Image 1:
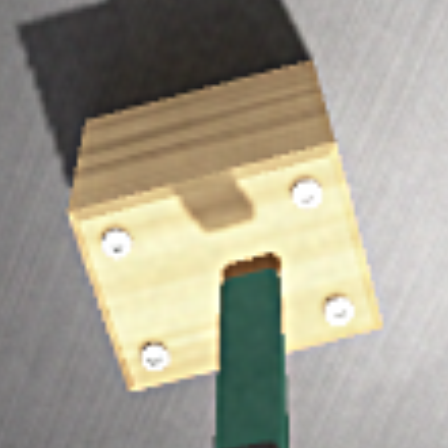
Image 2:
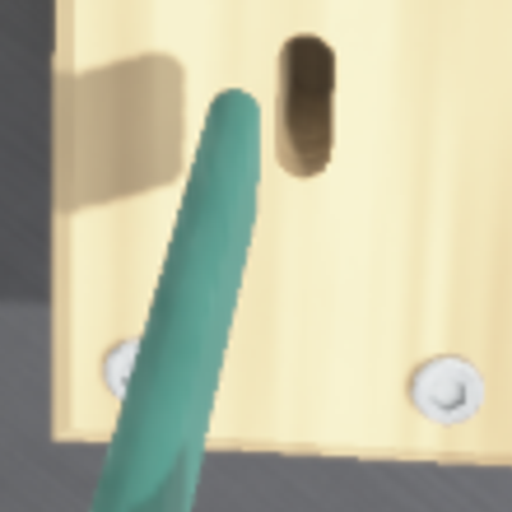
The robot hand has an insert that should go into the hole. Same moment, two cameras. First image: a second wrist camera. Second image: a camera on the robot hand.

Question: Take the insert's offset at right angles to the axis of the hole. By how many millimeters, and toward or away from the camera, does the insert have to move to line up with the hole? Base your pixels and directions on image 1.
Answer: 3.1 mm away from the camera.

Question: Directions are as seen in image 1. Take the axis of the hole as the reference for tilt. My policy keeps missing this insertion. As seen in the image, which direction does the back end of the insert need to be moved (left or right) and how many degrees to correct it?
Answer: Right, 2.0 degrees
